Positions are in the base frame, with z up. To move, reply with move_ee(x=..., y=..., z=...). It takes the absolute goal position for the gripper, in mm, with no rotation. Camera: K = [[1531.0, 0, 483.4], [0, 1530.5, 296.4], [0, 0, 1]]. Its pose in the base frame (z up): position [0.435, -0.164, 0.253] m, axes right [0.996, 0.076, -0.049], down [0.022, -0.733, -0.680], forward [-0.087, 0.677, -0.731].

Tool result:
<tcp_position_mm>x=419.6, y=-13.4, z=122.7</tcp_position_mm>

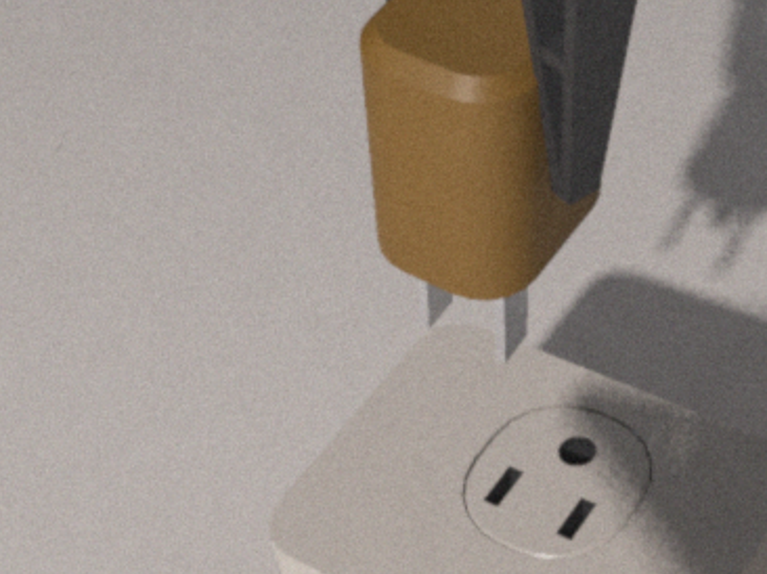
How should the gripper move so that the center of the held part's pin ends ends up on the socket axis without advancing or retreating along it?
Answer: move_ee(x=428.0, y=-26.4, z=123.7)
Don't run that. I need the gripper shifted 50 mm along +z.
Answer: move_ee(x=419.6, y=-13.4, z=172.7)
